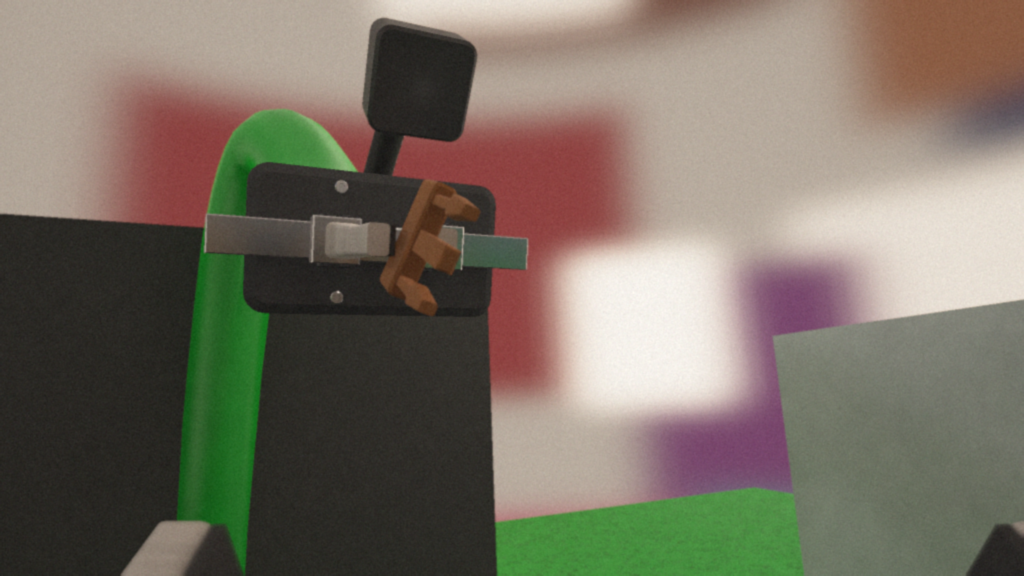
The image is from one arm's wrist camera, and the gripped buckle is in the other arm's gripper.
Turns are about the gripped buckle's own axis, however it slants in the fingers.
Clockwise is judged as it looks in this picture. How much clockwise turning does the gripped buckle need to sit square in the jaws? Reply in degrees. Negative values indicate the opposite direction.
-19
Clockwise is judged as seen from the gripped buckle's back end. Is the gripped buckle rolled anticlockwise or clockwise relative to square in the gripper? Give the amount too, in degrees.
anticlockwise, 19°
